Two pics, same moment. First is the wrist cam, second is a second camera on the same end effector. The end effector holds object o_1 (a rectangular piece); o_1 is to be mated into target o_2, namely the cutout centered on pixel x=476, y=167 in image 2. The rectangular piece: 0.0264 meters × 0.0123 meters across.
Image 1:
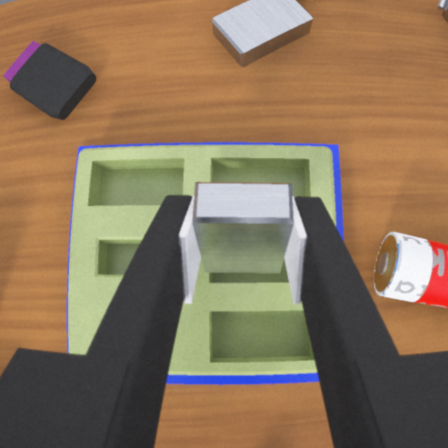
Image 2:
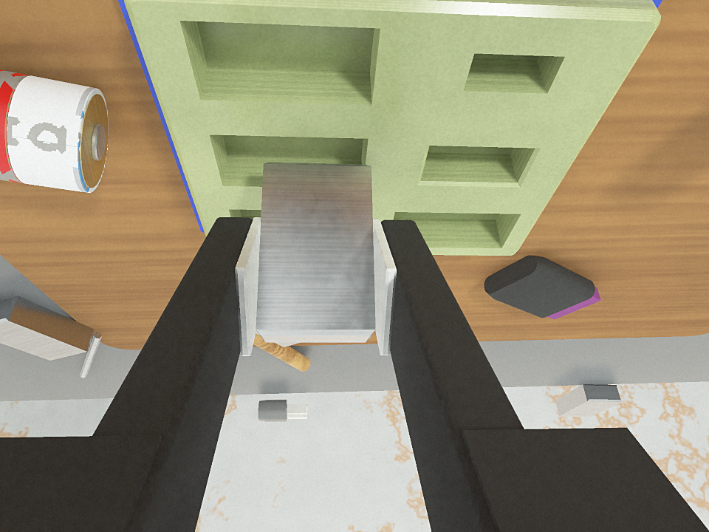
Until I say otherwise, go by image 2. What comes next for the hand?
Swing the rectangular piece's back end 3° to the right and 14° nearer to the camera, pivoting on its leading end. Shift the rectangular piece 0.0412 m to the right and 0.0087 m further from the camera. Then guide it straight in.
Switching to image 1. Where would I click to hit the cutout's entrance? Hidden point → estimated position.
(131, 257)
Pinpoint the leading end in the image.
(242, 257)
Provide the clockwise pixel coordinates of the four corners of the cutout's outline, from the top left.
(98, 239), (167, 239), (166, 275), (96, 274)
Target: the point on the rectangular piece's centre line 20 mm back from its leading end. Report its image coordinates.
(242, 235)
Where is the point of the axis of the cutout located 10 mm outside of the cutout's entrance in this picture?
(123, 253)
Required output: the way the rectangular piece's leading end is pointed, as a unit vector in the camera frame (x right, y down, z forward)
[-0.07, 0.41, 0.91]
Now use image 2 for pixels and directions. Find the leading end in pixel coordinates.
(317, 172)
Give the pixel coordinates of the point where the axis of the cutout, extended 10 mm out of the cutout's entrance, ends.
(482, 197)
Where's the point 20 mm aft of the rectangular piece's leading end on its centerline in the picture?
(317, 246)
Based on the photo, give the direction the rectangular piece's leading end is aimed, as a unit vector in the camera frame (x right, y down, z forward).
[-0.01, -0.96, 0.29]
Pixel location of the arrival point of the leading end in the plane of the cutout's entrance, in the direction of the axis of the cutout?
(317, 162)
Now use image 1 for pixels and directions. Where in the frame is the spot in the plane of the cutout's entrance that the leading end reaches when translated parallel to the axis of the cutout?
(242, 258)
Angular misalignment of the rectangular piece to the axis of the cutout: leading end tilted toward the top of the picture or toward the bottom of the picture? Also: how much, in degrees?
down, 14°
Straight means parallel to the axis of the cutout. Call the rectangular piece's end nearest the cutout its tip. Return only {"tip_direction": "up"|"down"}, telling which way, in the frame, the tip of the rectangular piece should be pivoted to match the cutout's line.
{"tip_direction": "up"}
